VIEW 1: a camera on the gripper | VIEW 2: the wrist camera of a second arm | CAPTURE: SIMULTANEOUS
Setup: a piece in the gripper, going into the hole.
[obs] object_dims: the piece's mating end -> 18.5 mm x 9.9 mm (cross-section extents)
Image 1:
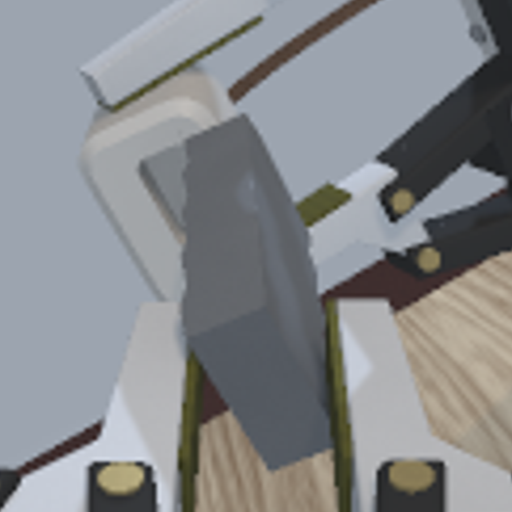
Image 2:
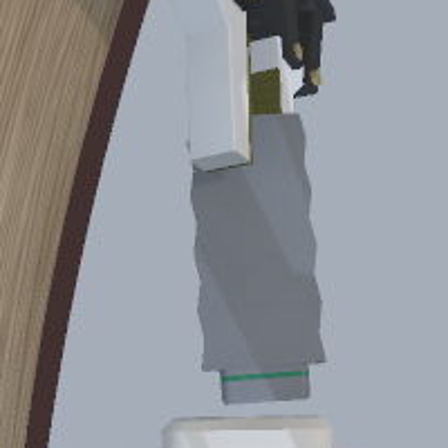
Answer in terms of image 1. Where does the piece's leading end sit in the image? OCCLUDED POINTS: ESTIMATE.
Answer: [246, 170]
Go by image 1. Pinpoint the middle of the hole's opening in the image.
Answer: [184, 196]
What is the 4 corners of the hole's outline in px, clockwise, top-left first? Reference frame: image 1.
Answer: [132, 163], [185, 139], [235, 229], [182, 251]
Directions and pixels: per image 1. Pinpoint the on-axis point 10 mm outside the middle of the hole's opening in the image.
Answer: [180, 222]
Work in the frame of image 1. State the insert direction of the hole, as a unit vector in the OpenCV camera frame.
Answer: [-0.01, -0.46, 0.89]
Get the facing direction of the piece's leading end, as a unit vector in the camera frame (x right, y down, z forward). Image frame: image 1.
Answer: [-0.06, -0.49, 0.87]
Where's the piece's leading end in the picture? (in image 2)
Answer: [266, 401]
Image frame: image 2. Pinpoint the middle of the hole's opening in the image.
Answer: [259, 417]
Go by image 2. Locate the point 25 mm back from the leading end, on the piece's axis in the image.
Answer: [257, 285]
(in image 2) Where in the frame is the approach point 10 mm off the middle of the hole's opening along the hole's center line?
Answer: [258, 374]
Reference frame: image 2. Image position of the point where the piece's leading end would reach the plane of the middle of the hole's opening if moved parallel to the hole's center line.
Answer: [266, 419]
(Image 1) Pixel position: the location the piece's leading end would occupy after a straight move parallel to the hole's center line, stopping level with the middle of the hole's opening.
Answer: [247, 161]
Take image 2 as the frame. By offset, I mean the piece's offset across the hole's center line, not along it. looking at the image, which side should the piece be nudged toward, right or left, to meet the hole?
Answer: left
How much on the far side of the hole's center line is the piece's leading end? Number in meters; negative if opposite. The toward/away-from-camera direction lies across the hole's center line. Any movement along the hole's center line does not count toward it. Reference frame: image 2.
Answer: -0.013
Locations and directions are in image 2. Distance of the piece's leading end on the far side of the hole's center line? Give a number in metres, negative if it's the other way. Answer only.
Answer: -0.013
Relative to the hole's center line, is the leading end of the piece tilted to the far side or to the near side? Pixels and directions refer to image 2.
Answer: far side
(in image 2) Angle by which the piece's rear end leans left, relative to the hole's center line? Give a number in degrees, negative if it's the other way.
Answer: +3
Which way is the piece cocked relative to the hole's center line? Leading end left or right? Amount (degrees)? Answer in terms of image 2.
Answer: 3° right
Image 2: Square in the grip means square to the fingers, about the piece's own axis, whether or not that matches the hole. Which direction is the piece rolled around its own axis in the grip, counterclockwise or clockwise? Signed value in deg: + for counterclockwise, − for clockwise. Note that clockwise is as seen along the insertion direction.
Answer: +24
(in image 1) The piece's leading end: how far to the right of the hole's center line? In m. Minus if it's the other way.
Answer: +0.010
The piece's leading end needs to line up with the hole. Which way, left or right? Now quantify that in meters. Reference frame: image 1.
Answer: 0.010 m left
